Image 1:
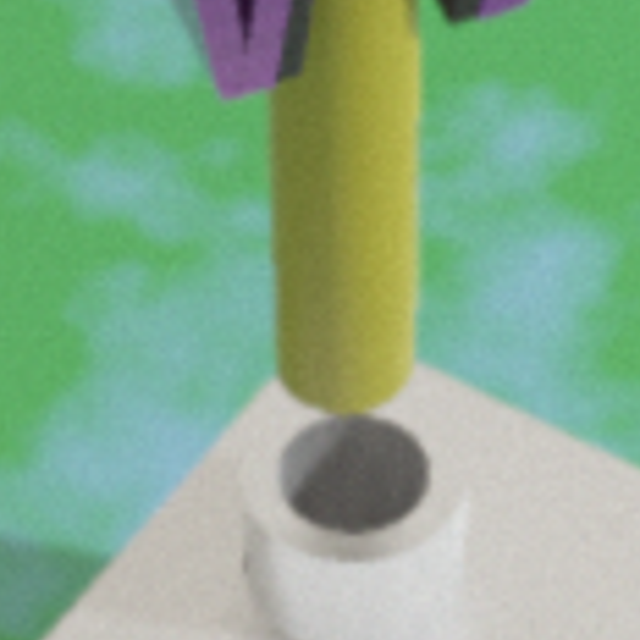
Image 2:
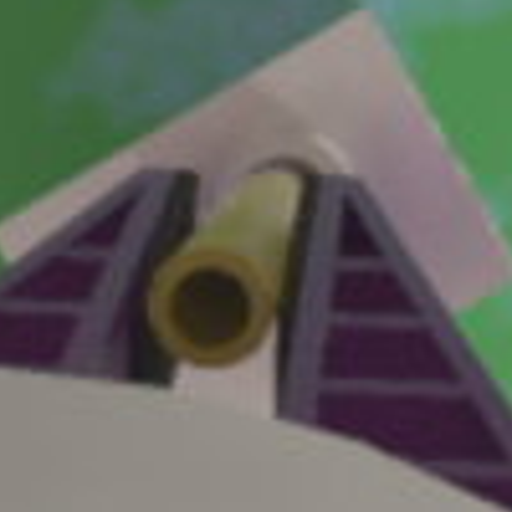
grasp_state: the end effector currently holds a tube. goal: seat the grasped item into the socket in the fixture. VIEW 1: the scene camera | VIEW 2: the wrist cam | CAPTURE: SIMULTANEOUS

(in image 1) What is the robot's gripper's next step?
It's lined up and straight, so guide it straight in.
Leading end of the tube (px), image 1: (344, 361)
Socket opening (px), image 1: (353, 472)
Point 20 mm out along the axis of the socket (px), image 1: (352, 242)
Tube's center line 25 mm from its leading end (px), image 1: (341, 43)
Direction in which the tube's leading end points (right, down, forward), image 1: [-0.01, 0.62, 0.78]
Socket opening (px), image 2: (284, 203)
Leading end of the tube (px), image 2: (272, 213)
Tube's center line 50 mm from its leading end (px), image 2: (225, 284)
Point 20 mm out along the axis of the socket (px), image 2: (271, 225)
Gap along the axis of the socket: 10.3 mm
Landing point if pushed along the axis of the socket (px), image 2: (279, 203)
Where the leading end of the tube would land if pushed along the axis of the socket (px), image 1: (345, 475)
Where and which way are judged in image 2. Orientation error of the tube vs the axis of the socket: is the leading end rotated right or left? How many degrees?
0.0 degrees
